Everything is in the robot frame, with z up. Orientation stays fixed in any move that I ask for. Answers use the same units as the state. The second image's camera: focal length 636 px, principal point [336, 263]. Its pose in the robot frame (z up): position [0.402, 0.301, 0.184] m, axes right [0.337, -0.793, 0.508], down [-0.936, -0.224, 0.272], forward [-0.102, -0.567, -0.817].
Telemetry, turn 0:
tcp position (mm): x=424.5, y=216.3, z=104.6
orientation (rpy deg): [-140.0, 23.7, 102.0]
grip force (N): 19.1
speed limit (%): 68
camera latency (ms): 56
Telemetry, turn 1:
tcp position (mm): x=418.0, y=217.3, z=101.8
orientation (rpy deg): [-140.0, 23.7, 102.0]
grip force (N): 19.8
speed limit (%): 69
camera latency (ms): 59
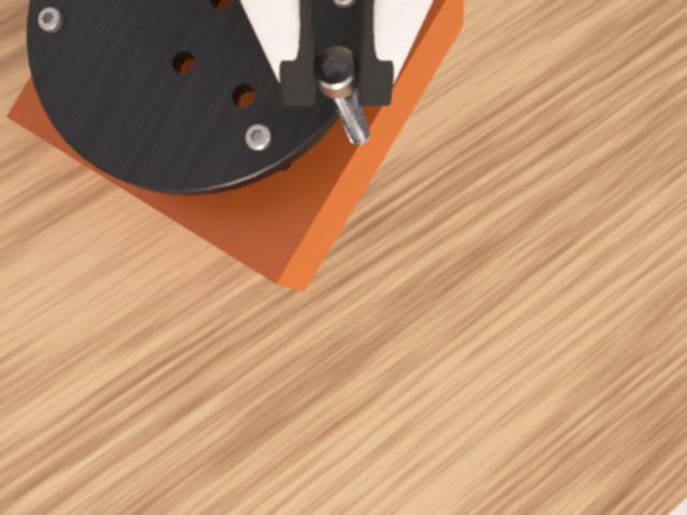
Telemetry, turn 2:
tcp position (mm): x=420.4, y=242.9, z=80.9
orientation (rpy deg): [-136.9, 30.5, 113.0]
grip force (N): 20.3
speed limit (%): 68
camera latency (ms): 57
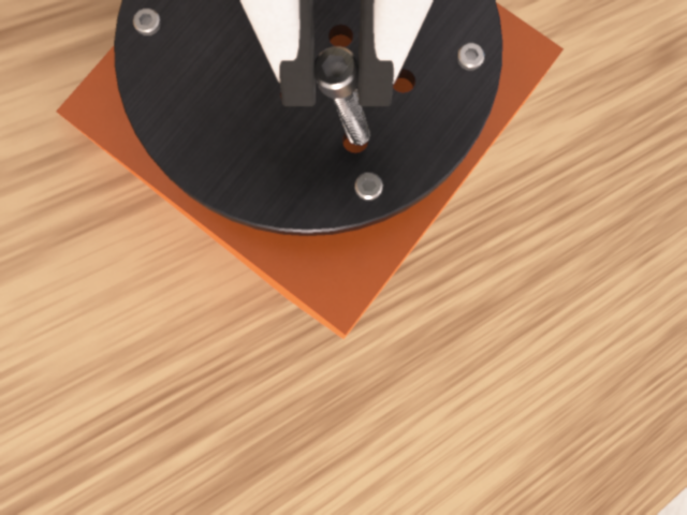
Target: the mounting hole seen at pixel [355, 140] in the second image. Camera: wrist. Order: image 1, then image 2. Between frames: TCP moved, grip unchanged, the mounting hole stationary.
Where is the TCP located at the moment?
x=420.4, y=242.9, z=80.9
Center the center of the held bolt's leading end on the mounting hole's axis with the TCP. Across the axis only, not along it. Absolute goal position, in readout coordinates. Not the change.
x=419.2, y=243.4, z=80.9
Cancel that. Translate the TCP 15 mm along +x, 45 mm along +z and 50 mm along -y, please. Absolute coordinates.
x=435.4, y=192.9, z=125.9
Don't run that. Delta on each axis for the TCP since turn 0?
x=-4.1, y=26.6, z=-23.7
